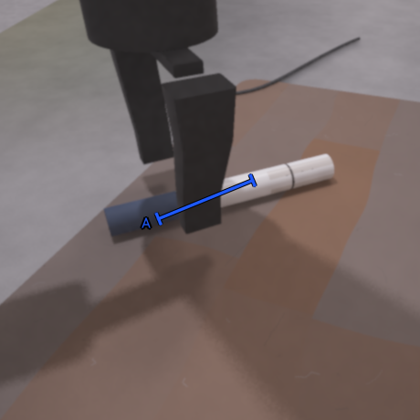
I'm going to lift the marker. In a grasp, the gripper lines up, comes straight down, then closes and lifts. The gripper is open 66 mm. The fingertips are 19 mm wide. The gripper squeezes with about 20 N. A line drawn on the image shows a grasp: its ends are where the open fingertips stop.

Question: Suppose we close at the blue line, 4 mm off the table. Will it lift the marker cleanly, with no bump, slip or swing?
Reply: No
